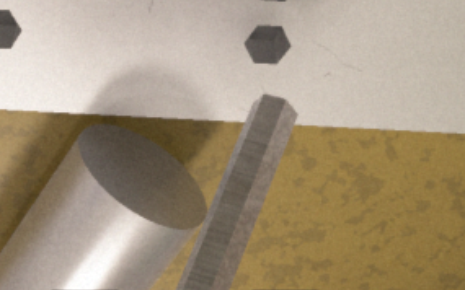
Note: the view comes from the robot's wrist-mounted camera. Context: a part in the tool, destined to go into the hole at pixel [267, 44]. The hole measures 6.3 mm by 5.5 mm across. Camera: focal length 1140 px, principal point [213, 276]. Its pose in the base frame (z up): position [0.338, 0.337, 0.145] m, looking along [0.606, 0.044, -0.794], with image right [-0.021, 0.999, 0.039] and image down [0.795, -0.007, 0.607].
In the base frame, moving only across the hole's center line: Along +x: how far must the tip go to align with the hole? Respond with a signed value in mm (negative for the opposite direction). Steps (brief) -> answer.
Move right ≈ 0.2 mm, along [-0.20, 0.98, 0.00]
Move farther from the camera ≈ -3.1 mm, along [0.98, 0.20, 0.00]
x: 0.2 × -0.2 + -3.1 × 0.98 = -3.1 mm
Answer: -3.1

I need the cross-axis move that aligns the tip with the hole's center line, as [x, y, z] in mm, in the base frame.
[-3.1, -0.4, 0.0]

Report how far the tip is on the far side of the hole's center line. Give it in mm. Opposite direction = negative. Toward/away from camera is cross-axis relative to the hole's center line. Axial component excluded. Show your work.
Tip at [276, 106], hole at [267, 44]
Gap along the axis ≈ 10.9 mm
Pushed straight in, it lands at [269, 66]
Its miss has a component of 21.3 px farther from the camera
Scale that way ≈ 6.87 px/mm
Offset = 21.3 / 6.87 = 3.1 mm
Answer: 3.1

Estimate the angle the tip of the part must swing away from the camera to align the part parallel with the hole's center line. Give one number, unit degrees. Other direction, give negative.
24

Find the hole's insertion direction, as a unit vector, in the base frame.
[0.00, 0.00, -1.00]

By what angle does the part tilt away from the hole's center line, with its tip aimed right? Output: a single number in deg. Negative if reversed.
27

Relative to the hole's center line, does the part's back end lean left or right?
left
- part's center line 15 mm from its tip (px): [236, 205]
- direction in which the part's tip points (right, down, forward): [0.34, -0.86, 0.39]
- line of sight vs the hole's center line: 26°
